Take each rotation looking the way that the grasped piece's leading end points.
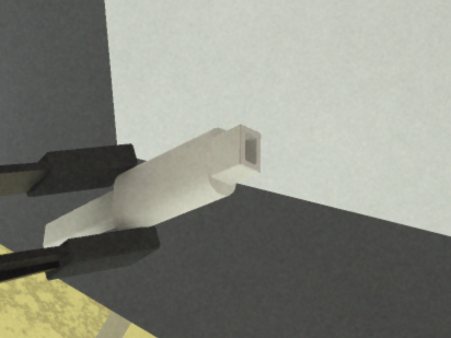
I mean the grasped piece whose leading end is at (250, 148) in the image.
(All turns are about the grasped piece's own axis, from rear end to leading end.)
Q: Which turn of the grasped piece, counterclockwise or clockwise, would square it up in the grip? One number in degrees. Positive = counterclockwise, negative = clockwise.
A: -21
